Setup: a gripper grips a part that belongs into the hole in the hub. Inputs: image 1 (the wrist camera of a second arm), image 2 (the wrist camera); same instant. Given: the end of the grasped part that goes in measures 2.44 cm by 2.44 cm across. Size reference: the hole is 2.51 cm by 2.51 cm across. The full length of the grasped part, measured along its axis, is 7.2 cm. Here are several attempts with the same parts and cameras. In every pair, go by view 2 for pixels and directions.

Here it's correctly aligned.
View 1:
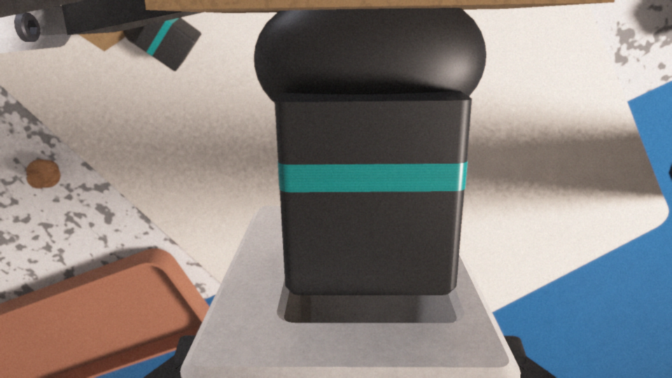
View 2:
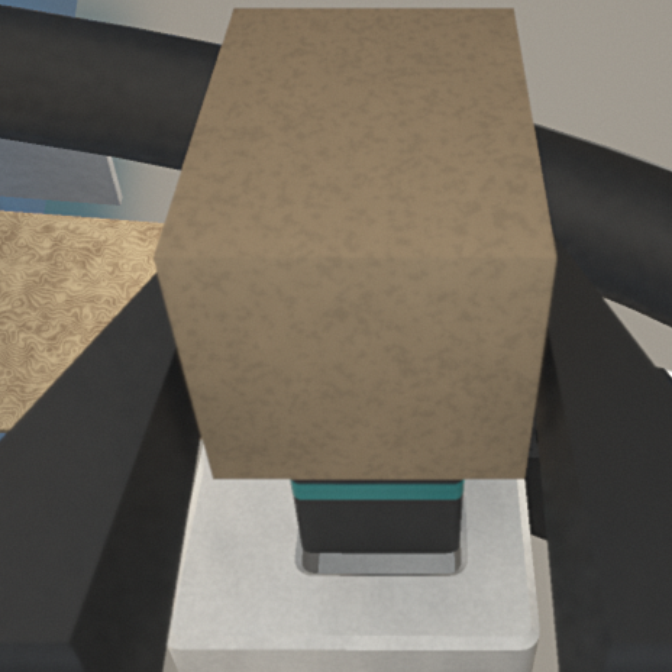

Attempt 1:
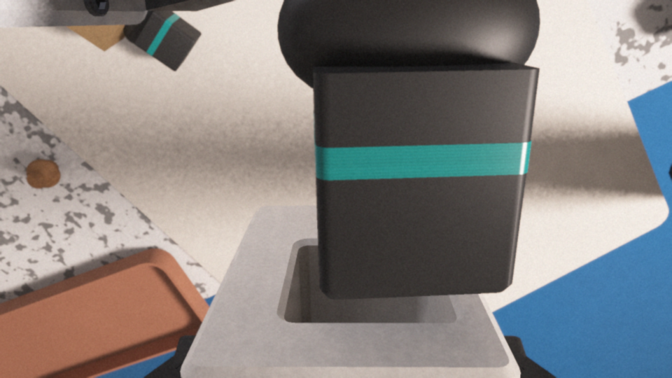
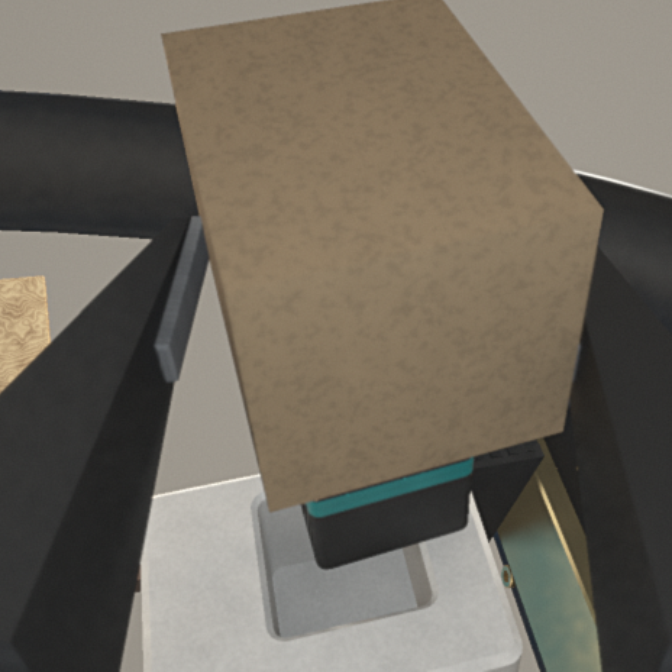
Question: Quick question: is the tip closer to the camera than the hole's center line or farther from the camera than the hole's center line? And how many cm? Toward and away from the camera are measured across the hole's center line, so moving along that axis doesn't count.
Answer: 0.55 cm farther

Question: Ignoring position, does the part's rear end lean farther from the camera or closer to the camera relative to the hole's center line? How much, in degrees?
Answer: 0 deg

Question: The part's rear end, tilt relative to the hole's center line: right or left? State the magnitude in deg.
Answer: 0 deg

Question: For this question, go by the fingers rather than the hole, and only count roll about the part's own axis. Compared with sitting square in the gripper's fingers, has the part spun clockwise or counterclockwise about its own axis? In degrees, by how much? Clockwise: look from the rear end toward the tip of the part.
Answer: 18 deg counterclockwise
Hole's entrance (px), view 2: [341, 546]

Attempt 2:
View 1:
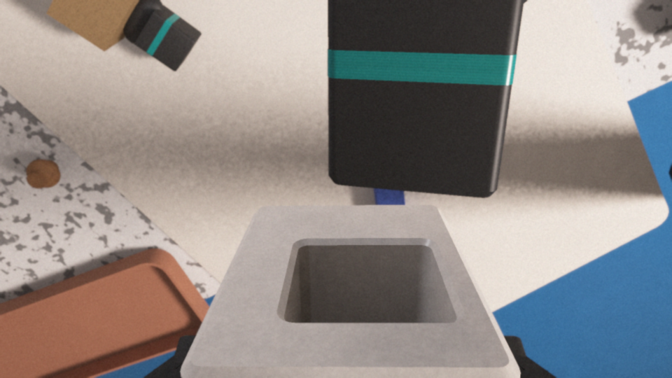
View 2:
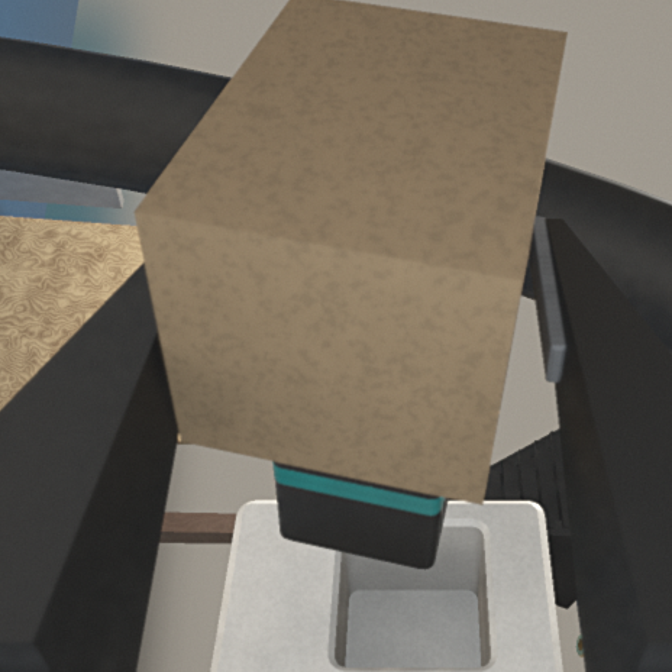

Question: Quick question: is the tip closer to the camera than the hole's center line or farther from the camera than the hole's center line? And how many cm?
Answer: 0.84 cm farther

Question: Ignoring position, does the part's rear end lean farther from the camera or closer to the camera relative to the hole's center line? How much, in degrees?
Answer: 1 deg farther

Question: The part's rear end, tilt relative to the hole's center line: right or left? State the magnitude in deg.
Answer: 3 deg right

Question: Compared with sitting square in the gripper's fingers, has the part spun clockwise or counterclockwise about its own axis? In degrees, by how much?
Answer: 12 deg clockwise
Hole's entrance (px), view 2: [412, 589]

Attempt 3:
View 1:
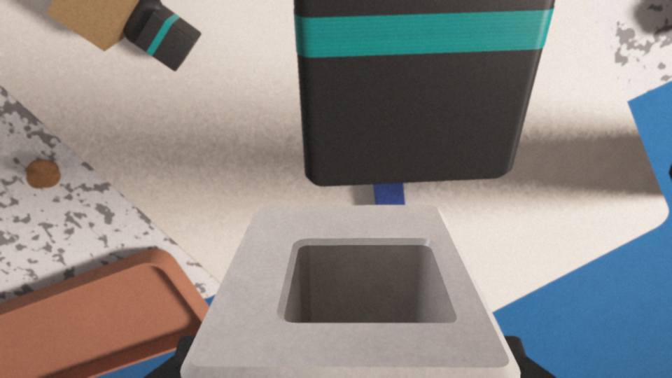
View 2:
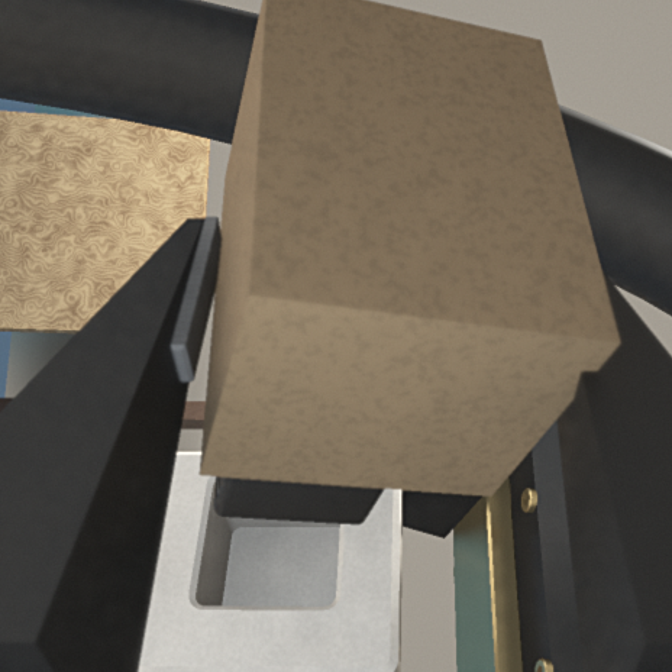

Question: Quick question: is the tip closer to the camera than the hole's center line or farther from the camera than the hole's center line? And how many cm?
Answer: 0.11 cm farther

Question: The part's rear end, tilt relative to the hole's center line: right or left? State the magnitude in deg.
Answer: 17 deg right

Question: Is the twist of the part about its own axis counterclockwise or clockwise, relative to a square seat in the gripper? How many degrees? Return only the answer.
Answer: 4 deg counterclockwise
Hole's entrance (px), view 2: [271, 536]

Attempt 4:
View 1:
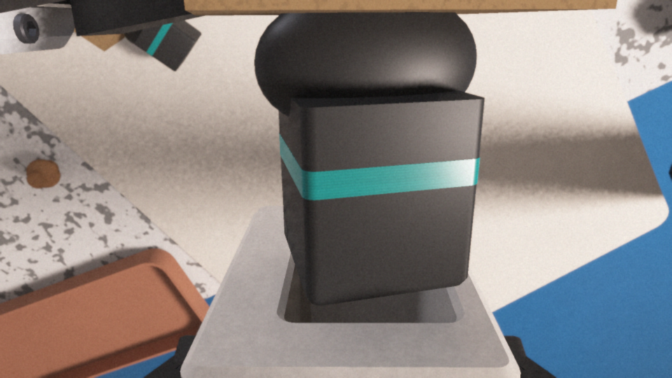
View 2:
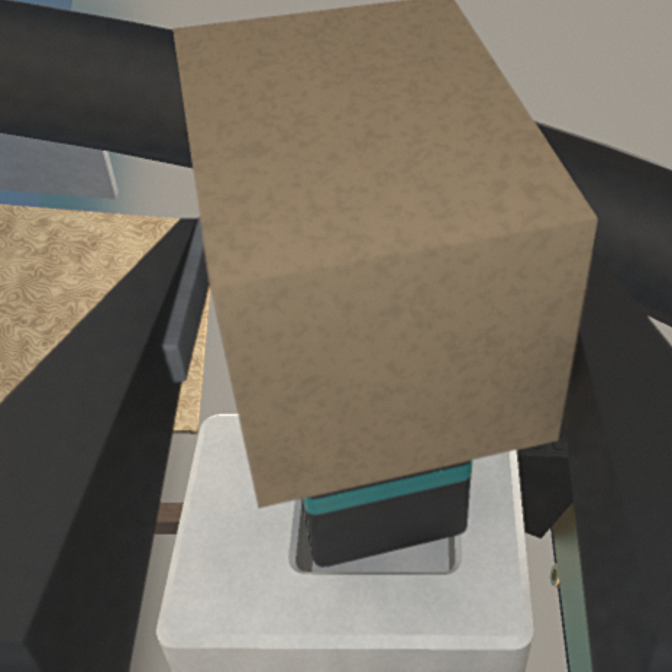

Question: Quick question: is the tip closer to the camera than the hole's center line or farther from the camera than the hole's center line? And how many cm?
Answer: 0.00 cm

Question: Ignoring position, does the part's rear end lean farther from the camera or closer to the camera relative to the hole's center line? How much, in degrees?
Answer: 0 deg

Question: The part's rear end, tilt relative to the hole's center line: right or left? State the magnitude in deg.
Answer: 0 deg

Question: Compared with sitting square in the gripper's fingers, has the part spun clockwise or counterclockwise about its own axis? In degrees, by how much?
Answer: 15 deg counterclockwise
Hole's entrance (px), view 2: [377, 498]
